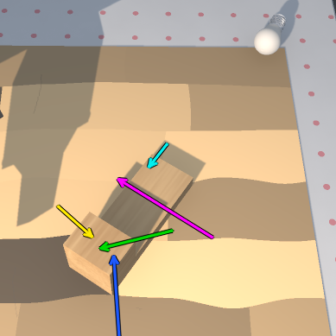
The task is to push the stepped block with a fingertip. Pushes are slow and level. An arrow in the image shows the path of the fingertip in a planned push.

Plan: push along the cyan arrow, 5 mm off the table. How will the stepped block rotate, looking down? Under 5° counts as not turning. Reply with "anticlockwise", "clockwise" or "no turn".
no turn
